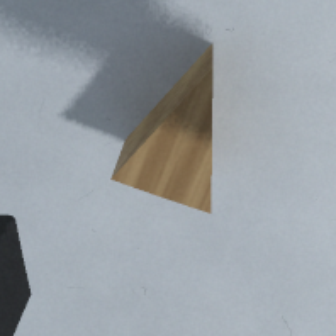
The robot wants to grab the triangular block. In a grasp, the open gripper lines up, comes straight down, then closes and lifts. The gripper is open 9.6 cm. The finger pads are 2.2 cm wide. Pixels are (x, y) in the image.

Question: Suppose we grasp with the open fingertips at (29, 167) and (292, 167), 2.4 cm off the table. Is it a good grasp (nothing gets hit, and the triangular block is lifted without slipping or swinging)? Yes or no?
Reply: Yes
